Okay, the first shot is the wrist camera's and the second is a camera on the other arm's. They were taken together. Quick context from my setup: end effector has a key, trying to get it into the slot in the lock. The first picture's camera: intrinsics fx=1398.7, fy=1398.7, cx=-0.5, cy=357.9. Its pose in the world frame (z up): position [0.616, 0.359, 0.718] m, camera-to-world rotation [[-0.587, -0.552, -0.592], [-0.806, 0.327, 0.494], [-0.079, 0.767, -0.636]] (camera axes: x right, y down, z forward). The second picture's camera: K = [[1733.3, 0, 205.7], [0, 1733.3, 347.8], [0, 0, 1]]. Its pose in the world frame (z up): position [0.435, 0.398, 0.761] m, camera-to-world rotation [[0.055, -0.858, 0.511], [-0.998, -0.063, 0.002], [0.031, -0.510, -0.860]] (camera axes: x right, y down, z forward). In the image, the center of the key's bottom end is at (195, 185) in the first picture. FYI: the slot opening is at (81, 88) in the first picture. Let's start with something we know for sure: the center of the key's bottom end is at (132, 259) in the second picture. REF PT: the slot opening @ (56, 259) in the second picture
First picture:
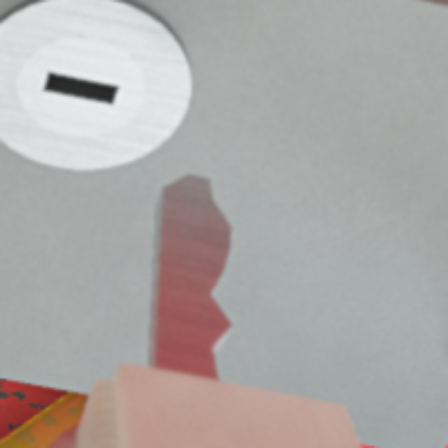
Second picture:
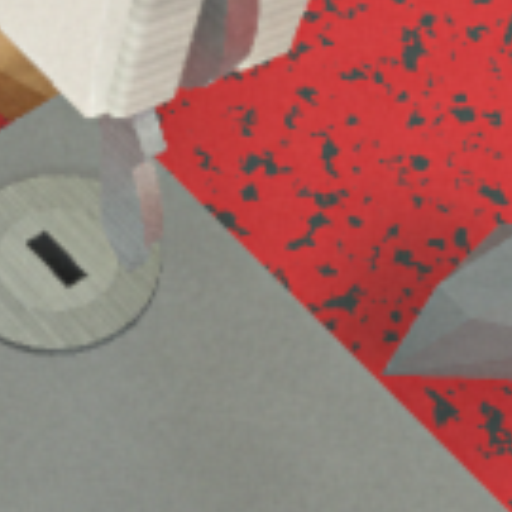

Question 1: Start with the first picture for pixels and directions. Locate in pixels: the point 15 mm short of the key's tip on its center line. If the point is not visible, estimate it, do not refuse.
(193, 291)
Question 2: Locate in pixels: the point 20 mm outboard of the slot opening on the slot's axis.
(72, 222)
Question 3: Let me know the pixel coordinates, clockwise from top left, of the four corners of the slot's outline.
(47, 70), (120, 85), (113, 105), (41, 91)
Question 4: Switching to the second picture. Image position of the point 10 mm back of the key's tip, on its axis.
(133, 197)
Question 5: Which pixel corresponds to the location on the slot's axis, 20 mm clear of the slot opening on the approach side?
(47, 148)
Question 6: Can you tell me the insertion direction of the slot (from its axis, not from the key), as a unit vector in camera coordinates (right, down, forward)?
[-0.03, 0.51, 0.86]
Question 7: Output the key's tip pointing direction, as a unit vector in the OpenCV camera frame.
[-0.04, 0.56, 0.83]
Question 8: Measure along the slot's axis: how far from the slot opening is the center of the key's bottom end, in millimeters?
12.8 mm
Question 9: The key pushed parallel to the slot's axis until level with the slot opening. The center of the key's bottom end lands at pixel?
(133, 325)
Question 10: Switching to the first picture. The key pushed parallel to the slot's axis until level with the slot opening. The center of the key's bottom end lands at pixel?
(194, 101)
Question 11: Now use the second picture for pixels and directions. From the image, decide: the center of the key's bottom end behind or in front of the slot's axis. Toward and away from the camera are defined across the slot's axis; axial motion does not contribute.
in front
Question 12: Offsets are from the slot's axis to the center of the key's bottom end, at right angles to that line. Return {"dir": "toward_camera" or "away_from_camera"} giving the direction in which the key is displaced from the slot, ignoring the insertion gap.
{"dir": "toward_camera"}
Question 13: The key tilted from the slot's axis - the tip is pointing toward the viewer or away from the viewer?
toward
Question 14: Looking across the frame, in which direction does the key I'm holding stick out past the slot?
To the right.
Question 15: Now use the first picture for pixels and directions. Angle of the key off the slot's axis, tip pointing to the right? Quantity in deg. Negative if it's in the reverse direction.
1
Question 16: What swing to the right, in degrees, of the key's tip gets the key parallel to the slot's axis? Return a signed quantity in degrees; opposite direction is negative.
-1
